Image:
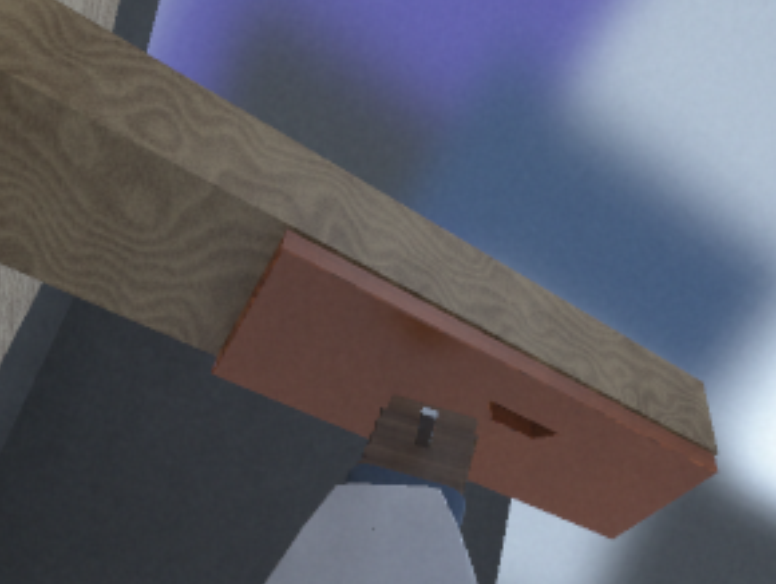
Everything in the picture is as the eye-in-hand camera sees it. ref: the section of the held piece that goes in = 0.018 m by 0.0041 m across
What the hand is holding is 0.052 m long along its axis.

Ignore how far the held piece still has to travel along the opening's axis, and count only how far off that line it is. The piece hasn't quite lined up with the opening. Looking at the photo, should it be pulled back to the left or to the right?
It should be pulled back to the right.

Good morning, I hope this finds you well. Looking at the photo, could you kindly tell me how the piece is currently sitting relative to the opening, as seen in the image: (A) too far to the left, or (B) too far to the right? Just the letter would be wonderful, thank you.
A

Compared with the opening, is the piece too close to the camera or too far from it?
Too close

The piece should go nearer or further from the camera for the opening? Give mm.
Further, 14.6 mm.

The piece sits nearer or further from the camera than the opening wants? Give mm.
Nearer, 14.6 mm.

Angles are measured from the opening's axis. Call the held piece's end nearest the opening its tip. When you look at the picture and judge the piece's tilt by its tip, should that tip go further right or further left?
The tip should go further left.

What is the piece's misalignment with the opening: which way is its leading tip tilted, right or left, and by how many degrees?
Right, 9 degrees

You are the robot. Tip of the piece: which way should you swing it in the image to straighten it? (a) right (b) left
b

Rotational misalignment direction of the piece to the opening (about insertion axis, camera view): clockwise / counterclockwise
counterclockwise

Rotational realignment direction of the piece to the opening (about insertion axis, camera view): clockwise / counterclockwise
clockwise

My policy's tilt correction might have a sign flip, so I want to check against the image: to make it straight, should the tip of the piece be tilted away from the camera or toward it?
The tip should be tilted toward the camera.
